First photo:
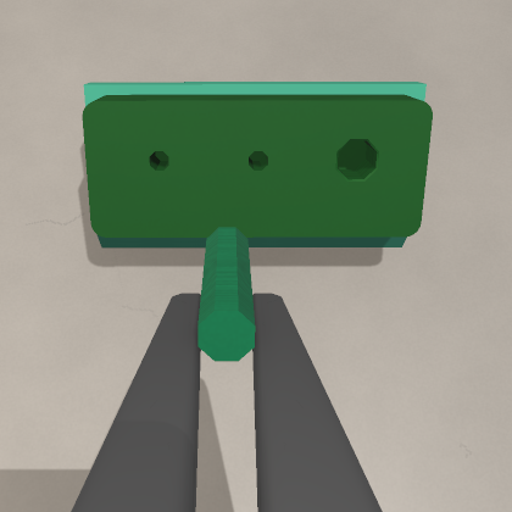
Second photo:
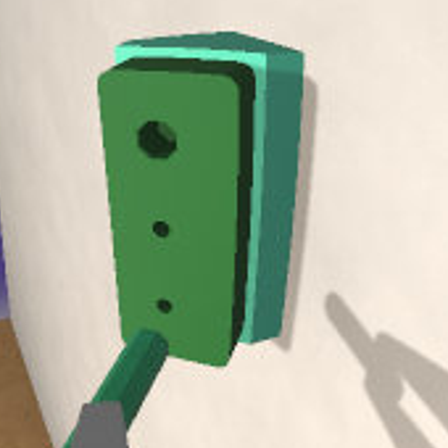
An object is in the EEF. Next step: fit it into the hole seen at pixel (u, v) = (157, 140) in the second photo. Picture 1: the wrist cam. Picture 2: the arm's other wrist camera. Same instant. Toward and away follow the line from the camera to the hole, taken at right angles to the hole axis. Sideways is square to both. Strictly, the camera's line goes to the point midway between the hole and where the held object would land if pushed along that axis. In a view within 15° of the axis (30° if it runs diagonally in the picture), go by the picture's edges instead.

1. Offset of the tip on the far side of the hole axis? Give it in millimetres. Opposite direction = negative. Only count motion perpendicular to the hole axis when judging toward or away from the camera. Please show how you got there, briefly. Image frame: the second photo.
The second photo: tip at (150, 344), hole at (157, 140)
The first photo: tip at (227, 247), hole at (357, 160)
Let g be the gap along the axis, d the offset away from the second photo's camera, and s the offset to the right in the second photo
s ≈ 27.4 mm
In the second photo it looks 30.2 mm out along the axis: 0.48 g + 0.86 d - 0.17 s = 30.2
In the first photo it looks -6.6 mm out along the axis: 0.26 g - 0.96 d + 0.13 s = -6.6
Solving: g = 36.1 mm, d = 20.4 mm
So: 20.4

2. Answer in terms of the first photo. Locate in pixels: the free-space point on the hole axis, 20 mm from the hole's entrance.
(374, 176)

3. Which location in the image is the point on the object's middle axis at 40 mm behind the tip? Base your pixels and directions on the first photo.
(226, 335)

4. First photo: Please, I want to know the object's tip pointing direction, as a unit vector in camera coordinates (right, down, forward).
[0.00, -0.39, 0.92]

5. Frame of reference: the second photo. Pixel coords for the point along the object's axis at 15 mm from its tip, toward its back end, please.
(124, 390)

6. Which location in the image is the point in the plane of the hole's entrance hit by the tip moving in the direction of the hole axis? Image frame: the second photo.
(201, 261)

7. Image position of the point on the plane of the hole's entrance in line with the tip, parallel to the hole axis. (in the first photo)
(227, 203)
